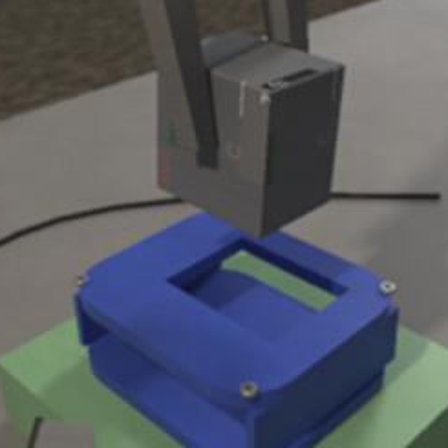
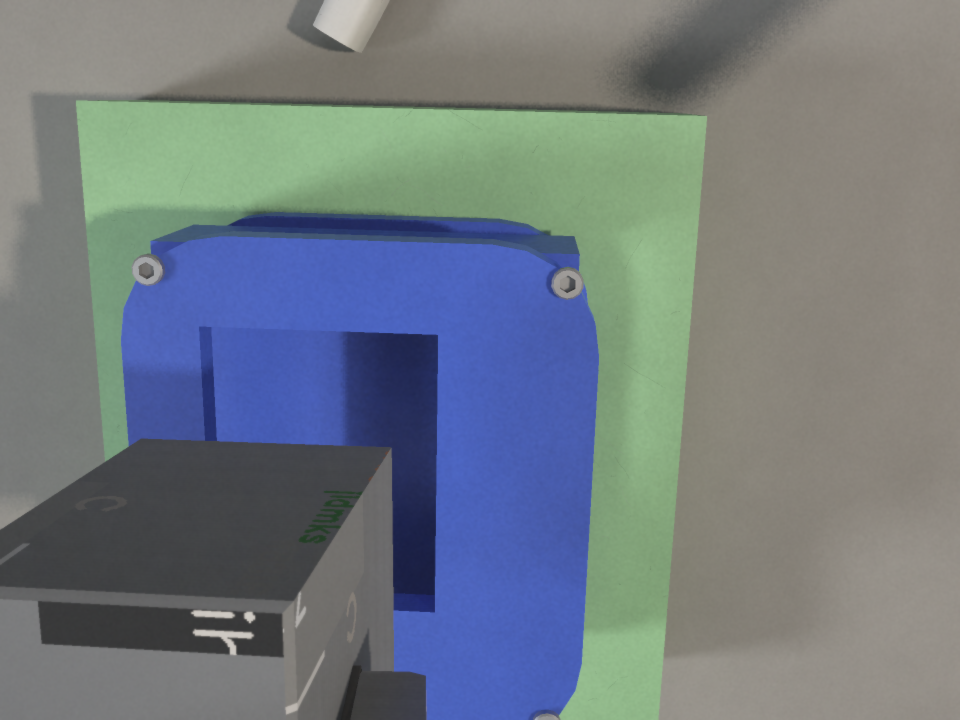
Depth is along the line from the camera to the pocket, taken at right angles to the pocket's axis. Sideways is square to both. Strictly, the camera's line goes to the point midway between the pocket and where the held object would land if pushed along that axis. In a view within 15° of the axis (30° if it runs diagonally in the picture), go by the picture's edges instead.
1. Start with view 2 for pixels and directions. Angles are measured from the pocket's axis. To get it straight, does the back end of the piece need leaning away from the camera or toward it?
Away from the camera
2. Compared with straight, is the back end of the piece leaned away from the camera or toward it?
Toward the camera
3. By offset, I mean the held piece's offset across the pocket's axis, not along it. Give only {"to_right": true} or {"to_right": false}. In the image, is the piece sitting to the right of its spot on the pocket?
{"to_right": true}
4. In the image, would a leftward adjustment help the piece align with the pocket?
Yes
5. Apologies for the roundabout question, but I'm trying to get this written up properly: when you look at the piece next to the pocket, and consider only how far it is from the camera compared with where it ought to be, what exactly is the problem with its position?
It's too far from the camera
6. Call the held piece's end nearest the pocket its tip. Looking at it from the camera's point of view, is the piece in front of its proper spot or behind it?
behind
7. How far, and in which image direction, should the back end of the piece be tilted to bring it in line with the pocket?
4° to the right
